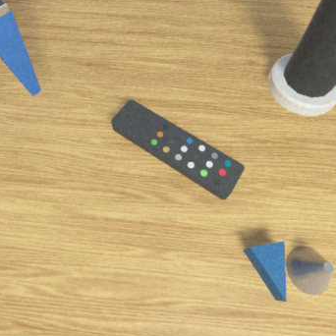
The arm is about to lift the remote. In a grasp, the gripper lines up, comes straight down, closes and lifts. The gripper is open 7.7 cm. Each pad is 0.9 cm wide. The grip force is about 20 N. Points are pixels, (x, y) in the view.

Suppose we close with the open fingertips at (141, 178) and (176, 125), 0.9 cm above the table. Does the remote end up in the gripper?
Yes.
